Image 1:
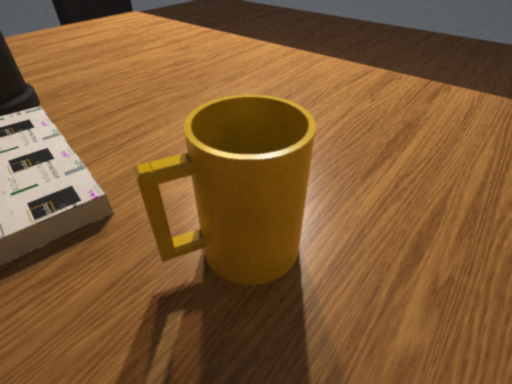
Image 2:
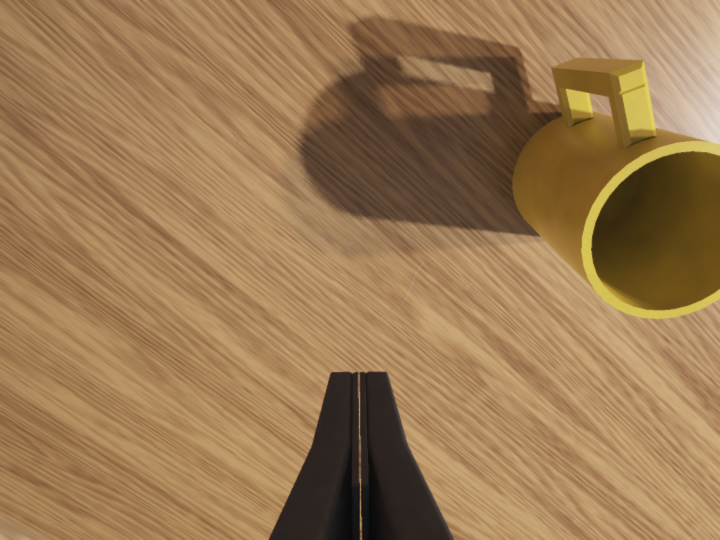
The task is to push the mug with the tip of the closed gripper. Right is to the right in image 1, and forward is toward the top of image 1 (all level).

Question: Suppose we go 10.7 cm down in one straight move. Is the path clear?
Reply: Yes
